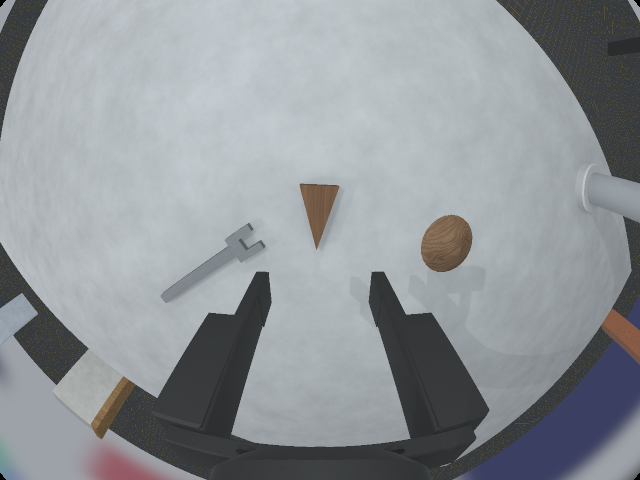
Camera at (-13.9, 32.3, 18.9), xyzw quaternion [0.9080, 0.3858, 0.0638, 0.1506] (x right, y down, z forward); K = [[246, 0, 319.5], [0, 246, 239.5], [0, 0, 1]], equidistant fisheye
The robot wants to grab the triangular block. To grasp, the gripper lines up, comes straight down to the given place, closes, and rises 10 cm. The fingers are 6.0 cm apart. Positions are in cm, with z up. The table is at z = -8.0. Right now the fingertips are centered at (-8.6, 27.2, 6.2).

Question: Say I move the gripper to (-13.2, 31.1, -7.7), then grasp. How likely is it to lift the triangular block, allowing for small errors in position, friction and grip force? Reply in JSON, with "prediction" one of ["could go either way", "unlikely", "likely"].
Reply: {"prediction": "unlikely"}

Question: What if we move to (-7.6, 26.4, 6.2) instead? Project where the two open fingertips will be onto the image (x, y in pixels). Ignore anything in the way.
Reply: (273, 305) and (369, 305)

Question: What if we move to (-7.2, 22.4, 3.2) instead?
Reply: (251, 314) and (325, 316)

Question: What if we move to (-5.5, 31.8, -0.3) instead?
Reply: (349, 238) and (416, 238)

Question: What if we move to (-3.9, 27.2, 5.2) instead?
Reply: (323, 322) and (406, 319)

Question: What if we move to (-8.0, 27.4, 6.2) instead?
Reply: (278, 292) and (377, 291)

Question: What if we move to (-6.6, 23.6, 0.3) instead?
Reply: (272, 292) and (340, 293)

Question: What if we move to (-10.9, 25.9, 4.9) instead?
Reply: (235, 266) and (327, 267)

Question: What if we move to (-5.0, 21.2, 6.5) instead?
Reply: (254, 365) and (335, 367)
